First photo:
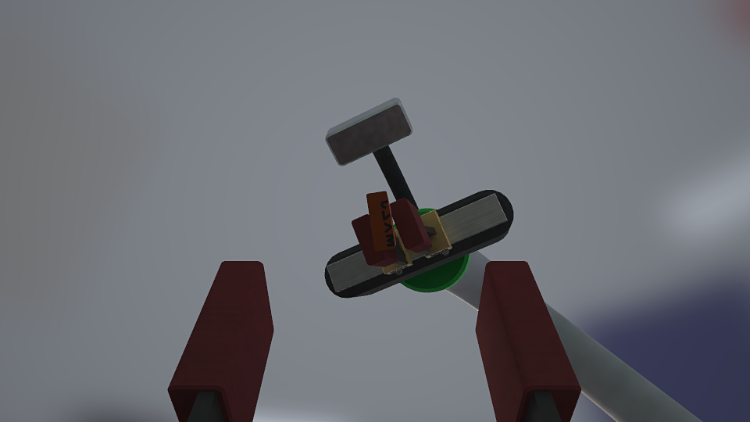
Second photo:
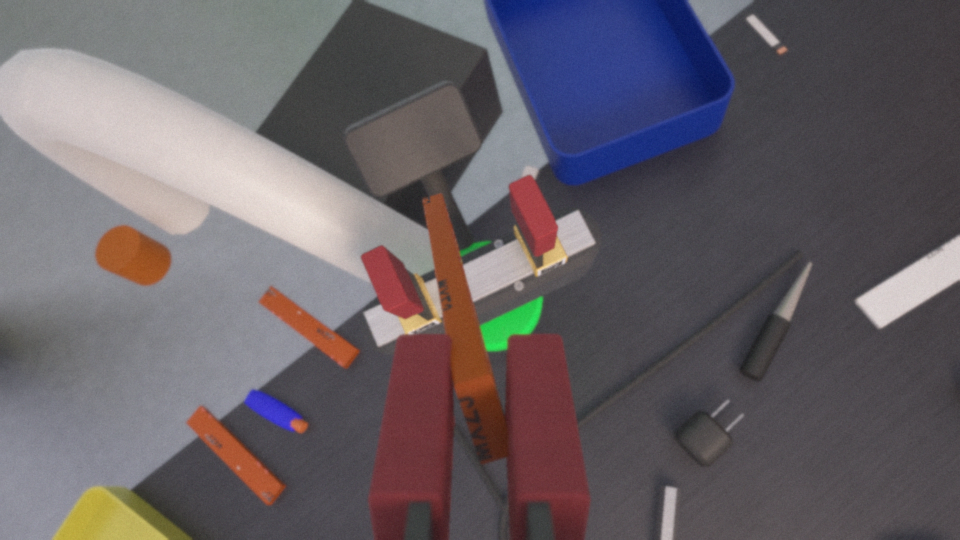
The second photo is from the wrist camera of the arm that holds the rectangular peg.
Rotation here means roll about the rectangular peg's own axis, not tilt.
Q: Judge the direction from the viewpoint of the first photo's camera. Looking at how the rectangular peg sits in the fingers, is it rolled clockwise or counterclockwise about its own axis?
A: clockwise
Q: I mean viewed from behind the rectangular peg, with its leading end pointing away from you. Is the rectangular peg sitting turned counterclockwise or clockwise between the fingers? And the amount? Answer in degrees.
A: 15° counterclockwise
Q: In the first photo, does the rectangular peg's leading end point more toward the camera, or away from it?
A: toward
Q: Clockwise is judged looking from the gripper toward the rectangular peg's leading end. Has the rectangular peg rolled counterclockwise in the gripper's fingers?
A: yes
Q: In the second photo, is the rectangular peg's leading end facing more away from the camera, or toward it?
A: away
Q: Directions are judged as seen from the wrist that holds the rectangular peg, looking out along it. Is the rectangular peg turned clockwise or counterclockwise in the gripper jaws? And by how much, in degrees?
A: 15° counterclockwise
